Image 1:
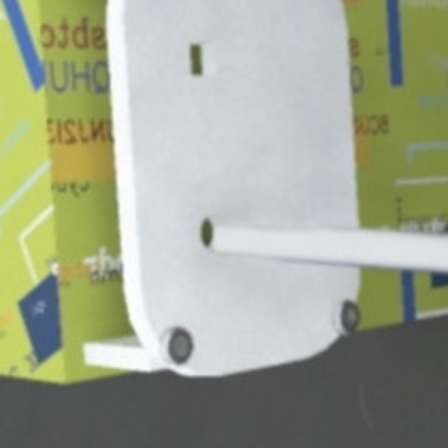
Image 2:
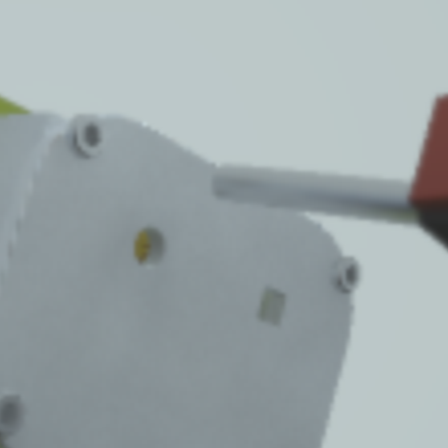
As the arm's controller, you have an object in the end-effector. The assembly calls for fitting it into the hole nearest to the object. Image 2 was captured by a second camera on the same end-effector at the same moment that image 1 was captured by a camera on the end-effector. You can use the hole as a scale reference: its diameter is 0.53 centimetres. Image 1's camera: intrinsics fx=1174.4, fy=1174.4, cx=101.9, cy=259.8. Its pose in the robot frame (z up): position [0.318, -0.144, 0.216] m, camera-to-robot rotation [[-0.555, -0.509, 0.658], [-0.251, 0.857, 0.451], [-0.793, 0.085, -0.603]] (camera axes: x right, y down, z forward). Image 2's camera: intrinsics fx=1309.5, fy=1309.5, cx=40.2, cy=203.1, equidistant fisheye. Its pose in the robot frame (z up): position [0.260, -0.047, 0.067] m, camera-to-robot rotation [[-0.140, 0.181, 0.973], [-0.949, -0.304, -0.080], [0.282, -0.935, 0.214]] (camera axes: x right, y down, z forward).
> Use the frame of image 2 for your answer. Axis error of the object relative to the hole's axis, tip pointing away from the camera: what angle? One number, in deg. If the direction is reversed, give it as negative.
6

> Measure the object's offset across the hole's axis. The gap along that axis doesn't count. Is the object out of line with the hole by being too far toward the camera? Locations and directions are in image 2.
No

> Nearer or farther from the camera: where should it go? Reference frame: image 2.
nearer

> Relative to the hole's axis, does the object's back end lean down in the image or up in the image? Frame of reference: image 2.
Down

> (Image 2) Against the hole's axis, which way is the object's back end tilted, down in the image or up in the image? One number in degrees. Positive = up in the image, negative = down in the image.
-5
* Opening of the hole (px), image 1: (214, 232)
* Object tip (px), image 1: (225, 239)
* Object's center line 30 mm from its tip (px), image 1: (429, 251)
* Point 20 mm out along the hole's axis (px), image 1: (318, 229)
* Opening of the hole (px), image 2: (149, 247)
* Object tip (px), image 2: (226, 182)
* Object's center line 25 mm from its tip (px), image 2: (372, 199)
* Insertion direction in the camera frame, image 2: [-0.61, 0.00, 0.80]
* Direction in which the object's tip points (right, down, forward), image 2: [-0.52, -0.08, 0.85]
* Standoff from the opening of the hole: 11.3 mm
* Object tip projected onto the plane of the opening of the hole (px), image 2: (164, 183)
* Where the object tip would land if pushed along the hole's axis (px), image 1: (169, 240)
